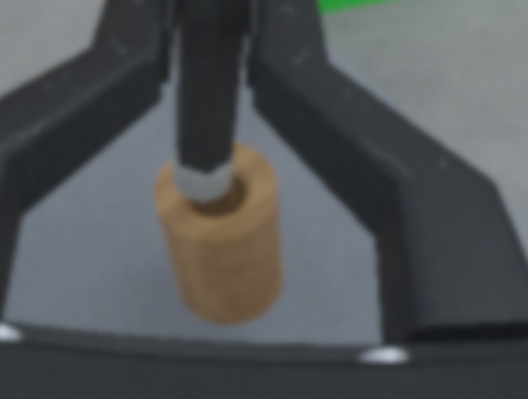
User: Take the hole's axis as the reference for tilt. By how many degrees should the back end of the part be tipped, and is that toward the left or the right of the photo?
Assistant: 8°, toward the left.

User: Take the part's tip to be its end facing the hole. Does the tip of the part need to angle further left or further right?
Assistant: Further right

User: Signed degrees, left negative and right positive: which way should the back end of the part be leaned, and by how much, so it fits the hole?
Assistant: -8°

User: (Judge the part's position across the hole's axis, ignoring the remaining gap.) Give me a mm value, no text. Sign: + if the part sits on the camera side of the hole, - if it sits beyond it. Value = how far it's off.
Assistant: 2.8

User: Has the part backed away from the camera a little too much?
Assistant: No

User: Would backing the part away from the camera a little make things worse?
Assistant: No

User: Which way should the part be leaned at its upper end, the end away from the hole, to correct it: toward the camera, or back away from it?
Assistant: Back away from it

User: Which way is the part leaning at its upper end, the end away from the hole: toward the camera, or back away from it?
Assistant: Toward the camera

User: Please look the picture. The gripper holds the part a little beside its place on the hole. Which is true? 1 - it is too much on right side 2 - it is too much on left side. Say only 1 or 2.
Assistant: 2

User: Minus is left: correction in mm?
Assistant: 2.2 mm

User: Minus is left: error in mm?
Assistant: -2.2 mm
